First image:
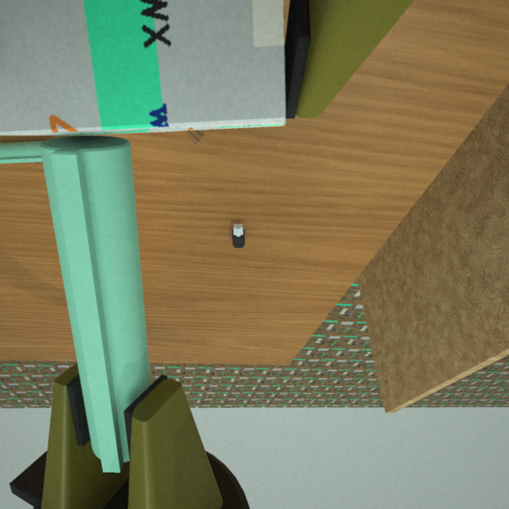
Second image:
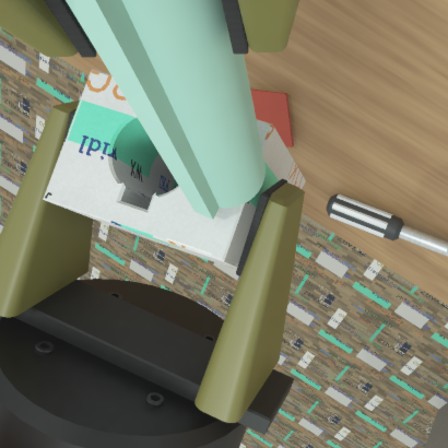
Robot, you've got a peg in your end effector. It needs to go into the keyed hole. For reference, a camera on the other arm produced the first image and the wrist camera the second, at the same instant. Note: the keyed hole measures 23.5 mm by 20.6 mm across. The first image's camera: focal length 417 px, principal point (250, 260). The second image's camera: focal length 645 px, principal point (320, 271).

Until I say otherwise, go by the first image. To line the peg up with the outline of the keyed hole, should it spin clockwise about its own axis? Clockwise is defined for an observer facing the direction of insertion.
no
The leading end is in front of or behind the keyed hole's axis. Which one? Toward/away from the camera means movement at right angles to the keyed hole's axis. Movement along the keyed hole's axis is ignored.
behind
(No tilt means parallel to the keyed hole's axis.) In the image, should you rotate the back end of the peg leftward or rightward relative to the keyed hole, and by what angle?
Rightward, 2.1°
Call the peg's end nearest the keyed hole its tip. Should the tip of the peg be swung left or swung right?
It should be swung left.
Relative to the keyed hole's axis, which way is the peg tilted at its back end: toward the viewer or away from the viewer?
away
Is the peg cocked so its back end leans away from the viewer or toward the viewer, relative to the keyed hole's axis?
away
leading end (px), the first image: (86, 141)
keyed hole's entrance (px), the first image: (174, 129)
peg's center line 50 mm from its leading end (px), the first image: (111, 337)
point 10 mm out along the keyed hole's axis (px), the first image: (179, 179)
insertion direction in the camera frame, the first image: [-0.04, -0.96, -0.28]
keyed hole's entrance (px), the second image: (151, 153)
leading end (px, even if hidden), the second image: (226, 171)
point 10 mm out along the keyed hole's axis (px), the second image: (135, 141)
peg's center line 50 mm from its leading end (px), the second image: (186, 60)
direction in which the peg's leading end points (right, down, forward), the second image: [-0.02, 0.20, 0.98]
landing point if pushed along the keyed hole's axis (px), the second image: (228, 173)
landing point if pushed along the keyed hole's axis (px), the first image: (85, 134)
